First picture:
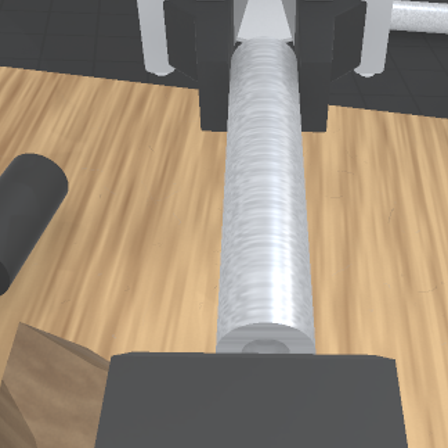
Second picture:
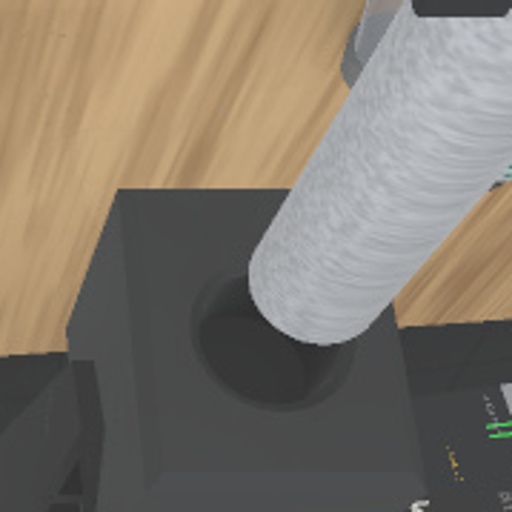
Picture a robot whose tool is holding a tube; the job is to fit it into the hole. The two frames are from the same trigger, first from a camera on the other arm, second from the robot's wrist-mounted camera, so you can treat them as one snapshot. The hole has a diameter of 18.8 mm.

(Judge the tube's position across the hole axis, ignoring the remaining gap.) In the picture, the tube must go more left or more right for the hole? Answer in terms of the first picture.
More left

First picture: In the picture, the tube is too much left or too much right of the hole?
Too much right

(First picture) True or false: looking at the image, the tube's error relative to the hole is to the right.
True

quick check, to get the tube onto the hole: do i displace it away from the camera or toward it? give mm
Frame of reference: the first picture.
toward the camera, 1.0 mm

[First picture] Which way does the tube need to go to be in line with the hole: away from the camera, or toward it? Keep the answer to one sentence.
It needs to go toward the camera.

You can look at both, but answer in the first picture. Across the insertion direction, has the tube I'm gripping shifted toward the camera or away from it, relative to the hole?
It has shifted away from the camera.
